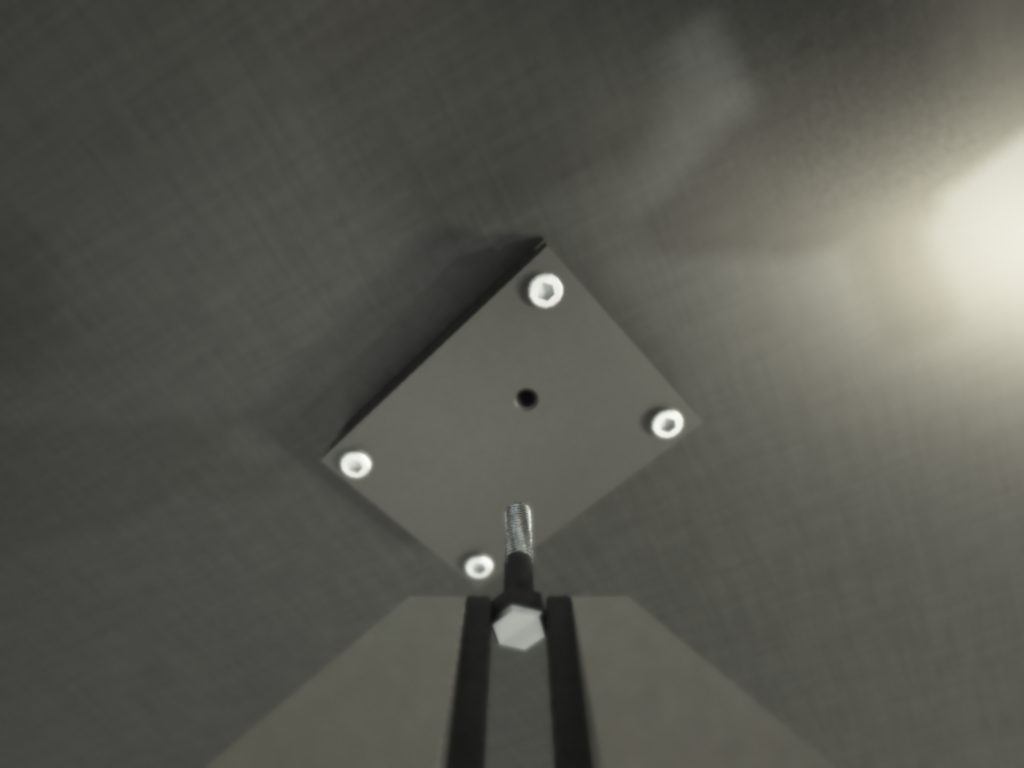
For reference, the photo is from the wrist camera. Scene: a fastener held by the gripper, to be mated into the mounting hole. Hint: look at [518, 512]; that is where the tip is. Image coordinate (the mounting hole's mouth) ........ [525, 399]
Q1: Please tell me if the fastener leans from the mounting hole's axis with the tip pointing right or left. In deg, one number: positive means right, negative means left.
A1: 0
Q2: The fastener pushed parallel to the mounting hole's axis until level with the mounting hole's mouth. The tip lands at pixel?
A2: [516, 380]
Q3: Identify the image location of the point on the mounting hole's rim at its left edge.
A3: [516, 400]
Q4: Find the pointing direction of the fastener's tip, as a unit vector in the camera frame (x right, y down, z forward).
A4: [0.01, -0.37, 0.93]
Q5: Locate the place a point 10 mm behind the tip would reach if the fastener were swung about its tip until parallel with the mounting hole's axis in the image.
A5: [518, 573]
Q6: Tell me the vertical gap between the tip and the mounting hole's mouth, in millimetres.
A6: 42.5
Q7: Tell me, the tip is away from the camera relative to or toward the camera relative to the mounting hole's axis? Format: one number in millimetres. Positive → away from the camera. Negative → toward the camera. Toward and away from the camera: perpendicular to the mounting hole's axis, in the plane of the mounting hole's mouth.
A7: -4.2
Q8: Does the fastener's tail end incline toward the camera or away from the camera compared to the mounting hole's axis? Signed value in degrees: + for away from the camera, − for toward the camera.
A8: 0
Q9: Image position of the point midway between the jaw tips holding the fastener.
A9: [518, 613]
